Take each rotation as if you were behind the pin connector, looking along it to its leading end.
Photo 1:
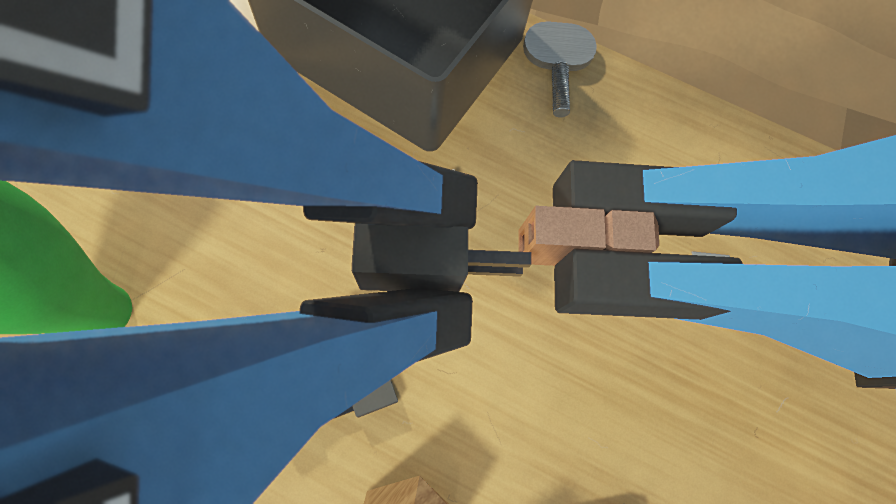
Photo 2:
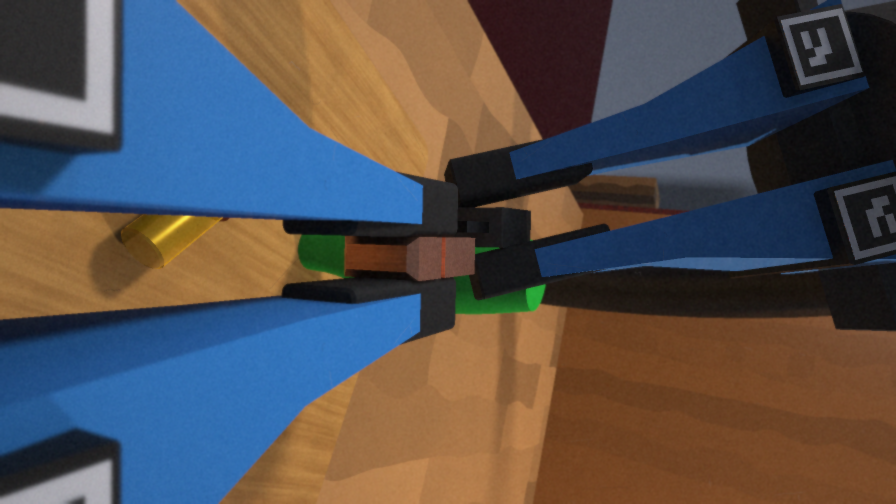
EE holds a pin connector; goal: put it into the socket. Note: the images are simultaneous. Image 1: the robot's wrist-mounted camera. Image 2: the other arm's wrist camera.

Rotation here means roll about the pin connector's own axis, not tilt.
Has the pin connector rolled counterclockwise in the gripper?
Yes
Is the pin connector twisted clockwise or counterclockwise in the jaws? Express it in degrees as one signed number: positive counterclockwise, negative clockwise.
16
